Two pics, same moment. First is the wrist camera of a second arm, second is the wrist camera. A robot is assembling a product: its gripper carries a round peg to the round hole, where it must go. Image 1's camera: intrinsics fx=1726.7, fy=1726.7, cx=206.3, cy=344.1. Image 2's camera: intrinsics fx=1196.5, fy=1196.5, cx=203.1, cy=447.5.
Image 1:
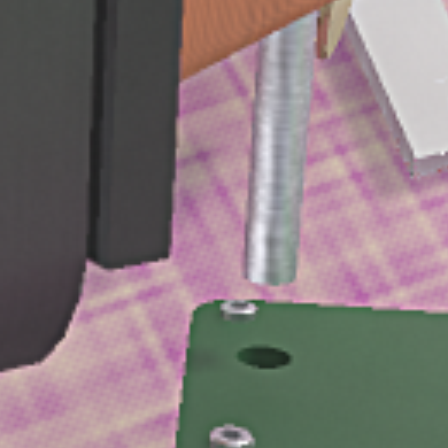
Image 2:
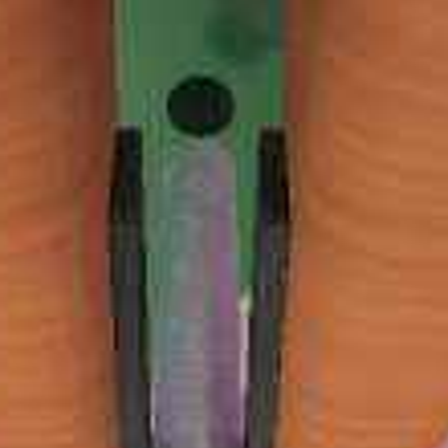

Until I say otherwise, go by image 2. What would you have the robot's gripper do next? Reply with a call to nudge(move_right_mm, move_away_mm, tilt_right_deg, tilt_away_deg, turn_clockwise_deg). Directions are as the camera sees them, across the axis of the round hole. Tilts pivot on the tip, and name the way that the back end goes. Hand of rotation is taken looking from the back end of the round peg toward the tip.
nudge(0.0, 0.1, 0, 0, 0)
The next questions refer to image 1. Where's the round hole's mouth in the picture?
x=264, y=357
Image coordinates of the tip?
x=269, y=275
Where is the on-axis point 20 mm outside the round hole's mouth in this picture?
x=276, y=185
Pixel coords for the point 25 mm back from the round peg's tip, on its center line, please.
x=286, y=48
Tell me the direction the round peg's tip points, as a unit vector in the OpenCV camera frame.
[-0.06, 0.92, 0.38]
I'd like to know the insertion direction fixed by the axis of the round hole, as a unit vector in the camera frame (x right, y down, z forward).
[-0.05, 0.92, 0.38]
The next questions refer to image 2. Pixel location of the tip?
x=199, y=168
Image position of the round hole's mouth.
x=200, y=107
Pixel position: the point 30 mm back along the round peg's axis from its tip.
x=197, y=429
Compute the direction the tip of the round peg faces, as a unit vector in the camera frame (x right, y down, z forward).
[0.00, -0.74, 0.68]
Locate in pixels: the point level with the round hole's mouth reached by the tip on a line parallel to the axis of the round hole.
x=200, y=106
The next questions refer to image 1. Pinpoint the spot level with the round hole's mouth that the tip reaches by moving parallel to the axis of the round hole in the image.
x=263, y=357
